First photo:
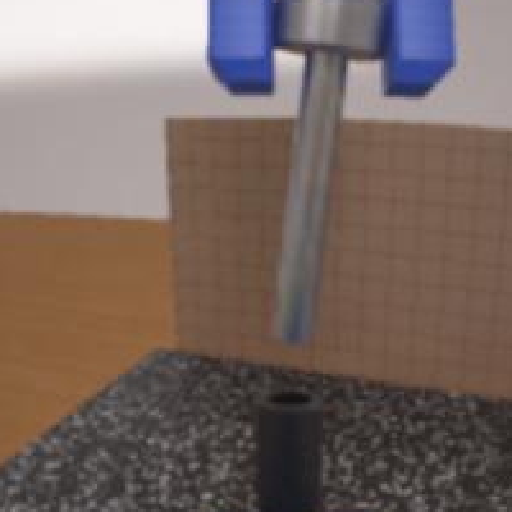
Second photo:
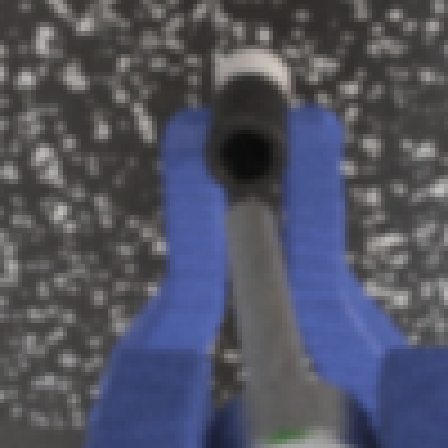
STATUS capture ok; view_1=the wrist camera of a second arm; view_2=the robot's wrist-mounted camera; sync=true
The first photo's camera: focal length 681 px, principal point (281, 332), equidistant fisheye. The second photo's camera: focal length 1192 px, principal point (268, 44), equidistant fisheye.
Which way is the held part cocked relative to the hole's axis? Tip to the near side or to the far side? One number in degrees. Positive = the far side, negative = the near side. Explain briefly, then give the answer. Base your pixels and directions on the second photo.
Tip at (249, 222)
20 mm back along its center line: (273, 358)
If it were straight, that would be at (240, 338)
The difference has a component of 19.0 px to the far side
At about 11.76 px/mm, that's 19.0 / 11.76 = 1.6 mm
Its rear end leans asin(1.6 / 20) = 5° that way, so its tip points to the near side
So: -5

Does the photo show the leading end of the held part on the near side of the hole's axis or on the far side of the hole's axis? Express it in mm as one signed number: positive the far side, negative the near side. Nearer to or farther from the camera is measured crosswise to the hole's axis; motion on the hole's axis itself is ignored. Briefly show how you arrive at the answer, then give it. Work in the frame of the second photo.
The second photo: tip at (249, 222), hole at (246, 157)
The first photo: tip at (292, 336), hole at (288, 398)
Let g be the gap along the axis, d the offset away from the second photo's camera, and s the offset to the right in the second photo
s ≈ 0.7 mm
In the second photo it looks 5.6 mm out along the axis: 0.37 g + 0.93 d - 0.01 s = 5.6
In the first photo it looks 6.5 mm out along the axis: 0.95 g - 0.31 d - 0.03 s = 6.5
Solving: g = 7.8 mm, d = 2.9 mm
So: 2.9

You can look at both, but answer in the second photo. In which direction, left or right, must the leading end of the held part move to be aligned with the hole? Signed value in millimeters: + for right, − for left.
-0.7

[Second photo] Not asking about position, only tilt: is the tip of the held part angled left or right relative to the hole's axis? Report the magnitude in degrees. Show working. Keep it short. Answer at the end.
Tip at (249, 222)
20 mm back along its center line: (273, 358)
If it were straight, that would be at (240, 338)
The difference has a component of 34.7 px right
At about 13.85 px/mm, that's 34.7 / 13.85 = 2.5 mm
Its rear end leans asin(2.5 / 20) = 7° that way, so its tip points left
So: left, 7°
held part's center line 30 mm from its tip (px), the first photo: (327, 48)
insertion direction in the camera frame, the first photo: [0.00, 0.98, 0.22]
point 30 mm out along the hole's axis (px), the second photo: (232, 317)
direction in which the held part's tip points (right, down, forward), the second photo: [-0.10, -0.36, 0.93]
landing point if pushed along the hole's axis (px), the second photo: (251, 187)
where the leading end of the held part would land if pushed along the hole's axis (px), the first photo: (292, 406)
